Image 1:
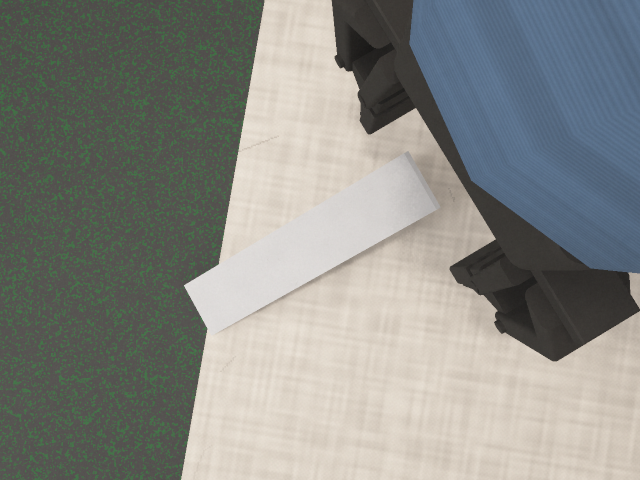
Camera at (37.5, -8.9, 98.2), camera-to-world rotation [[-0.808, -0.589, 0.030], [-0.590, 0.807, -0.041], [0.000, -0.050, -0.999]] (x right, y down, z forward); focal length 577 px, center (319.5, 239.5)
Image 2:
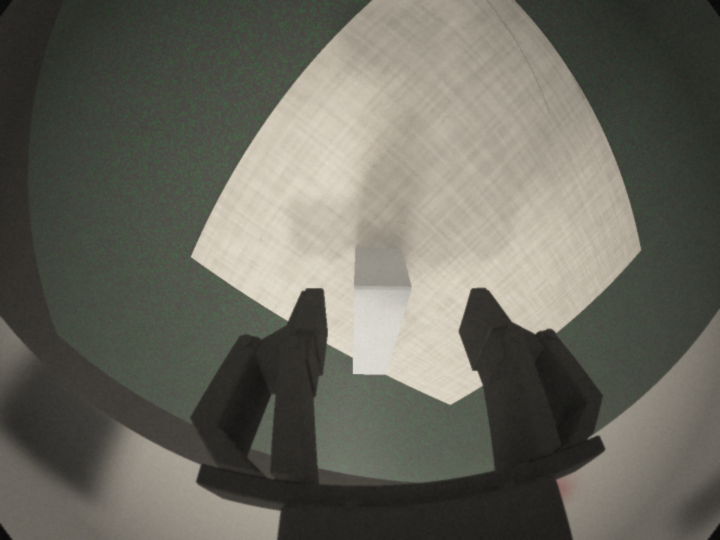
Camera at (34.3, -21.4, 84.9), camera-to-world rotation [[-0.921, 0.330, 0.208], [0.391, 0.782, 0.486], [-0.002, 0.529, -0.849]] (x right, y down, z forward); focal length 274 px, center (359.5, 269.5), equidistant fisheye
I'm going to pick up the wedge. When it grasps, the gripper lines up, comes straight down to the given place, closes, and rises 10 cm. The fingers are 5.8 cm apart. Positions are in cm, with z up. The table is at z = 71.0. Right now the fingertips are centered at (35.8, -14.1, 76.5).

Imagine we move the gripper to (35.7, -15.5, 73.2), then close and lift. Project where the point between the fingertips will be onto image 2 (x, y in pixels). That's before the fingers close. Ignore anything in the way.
(382, 245)

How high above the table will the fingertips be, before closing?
2.2 cm

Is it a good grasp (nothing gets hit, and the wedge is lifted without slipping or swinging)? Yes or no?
No

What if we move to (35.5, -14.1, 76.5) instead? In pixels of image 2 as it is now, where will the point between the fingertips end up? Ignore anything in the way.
(404, 310)

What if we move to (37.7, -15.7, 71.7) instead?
(344, 242)

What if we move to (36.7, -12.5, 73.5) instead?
(385, 302)

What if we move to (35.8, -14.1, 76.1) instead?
(396, 306)

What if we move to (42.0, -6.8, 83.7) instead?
(334, 527)

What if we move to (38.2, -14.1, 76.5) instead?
(343, 329)
